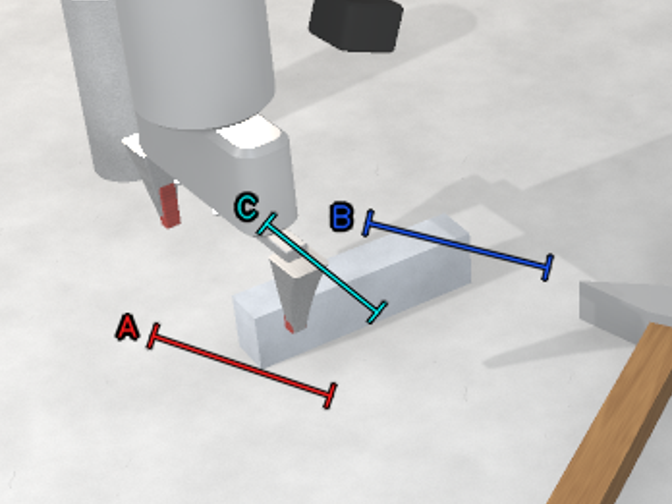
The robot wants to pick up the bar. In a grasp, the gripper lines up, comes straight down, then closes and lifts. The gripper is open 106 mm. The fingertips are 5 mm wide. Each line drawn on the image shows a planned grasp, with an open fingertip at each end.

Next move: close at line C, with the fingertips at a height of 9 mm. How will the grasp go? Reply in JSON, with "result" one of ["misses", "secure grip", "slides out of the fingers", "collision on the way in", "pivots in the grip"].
{"result": "secure grip"}
